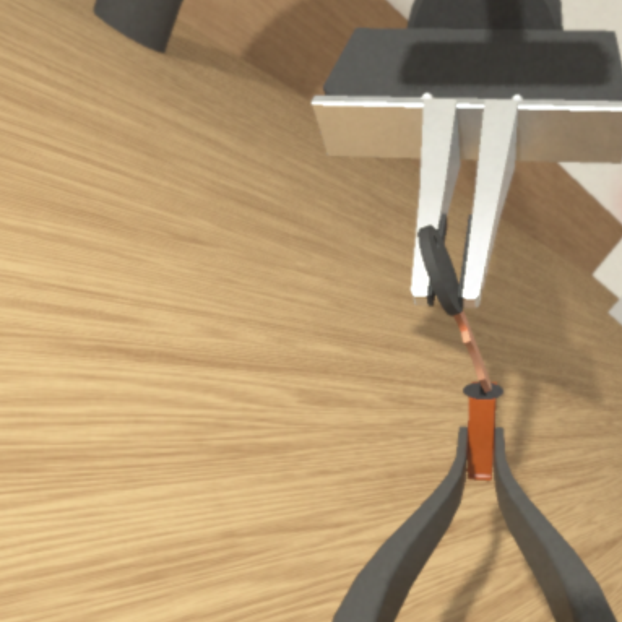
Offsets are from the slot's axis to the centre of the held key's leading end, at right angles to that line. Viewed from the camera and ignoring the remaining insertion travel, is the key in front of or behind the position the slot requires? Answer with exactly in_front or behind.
in_front
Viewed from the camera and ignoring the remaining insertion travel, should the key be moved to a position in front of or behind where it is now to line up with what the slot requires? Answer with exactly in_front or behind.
behind
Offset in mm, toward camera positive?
3.5 mm
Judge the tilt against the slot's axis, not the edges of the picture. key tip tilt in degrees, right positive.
21
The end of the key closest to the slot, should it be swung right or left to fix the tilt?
It should be swung left.
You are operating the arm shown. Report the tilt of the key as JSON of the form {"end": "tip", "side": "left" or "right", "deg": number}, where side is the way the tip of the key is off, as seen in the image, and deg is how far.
{"end": "tip", "side": "right", "deg": 21}
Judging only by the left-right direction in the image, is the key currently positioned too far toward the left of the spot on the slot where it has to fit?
No
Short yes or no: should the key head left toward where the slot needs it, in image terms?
Yes
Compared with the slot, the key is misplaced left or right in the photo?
Right
